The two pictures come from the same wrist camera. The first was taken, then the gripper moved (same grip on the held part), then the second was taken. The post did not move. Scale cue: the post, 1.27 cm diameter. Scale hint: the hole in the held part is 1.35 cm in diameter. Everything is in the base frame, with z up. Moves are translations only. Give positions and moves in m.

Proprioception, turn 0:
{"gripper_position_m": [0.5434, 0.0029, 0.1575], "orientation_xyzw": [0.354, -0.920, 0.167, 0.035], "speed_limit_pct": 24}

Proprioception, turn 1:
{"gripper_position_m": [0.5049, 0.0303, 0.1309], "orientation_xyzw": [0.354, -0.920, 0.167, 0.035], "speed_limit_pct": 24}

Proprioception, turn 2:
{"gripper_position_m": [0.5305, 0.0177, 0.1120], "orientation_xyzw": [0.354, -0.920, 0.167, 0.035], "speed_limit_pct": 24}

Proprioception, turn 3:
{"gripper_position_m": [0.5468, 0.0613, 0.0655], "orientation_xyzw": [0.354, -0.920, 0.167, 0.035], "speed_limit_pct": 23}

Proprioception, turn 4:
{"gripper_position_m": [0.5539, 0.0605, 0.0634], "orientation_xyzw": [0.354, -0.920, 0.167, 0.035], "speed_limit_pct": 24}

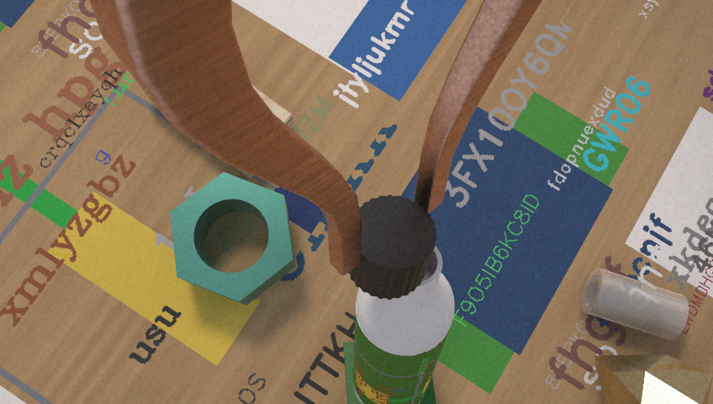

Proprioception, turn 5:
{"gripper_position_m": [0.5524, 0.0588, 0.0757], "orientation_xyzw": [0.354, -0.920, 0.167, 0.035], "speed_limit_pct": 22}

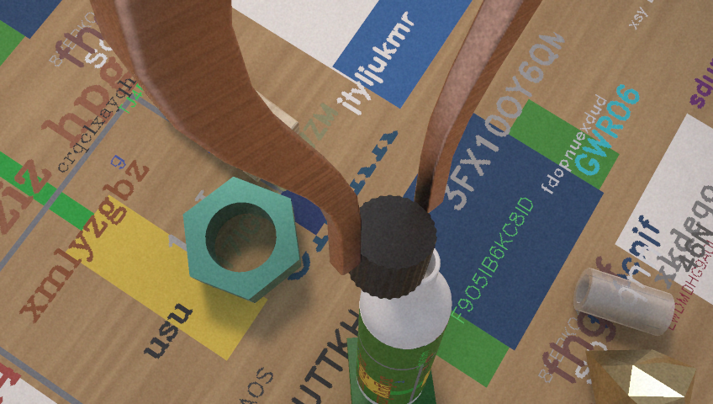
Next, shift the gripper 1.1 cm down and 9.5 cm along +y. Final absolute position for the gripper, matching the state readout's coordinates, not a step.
[0.5524, 0.1538, 0.0647]
